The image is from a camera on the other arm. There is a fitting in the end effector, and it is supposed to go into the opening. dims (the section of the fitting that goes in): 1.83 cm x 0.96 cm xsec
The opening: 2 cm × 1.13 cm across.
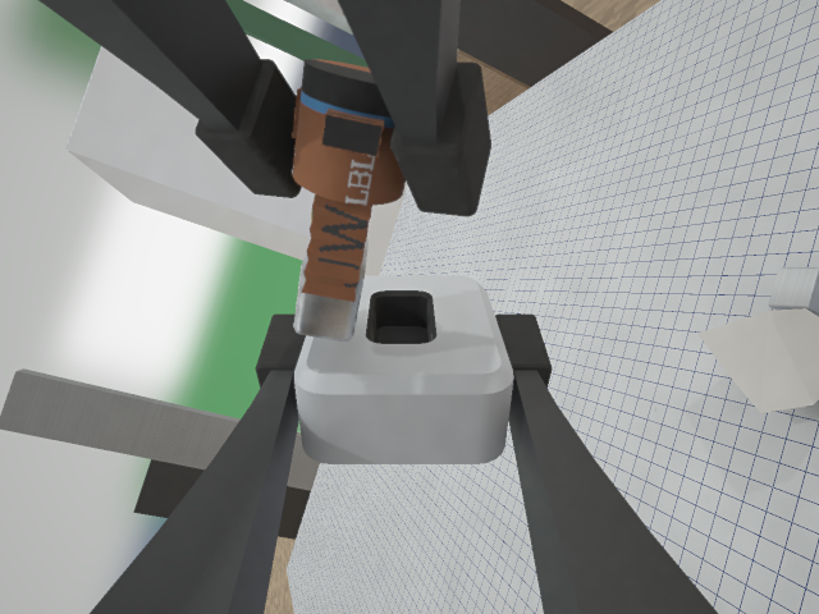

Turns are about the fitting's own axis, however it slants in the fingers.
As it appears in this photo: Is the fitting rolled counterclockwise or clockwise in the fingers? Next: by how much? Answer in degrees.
Counterclockwise, 21°
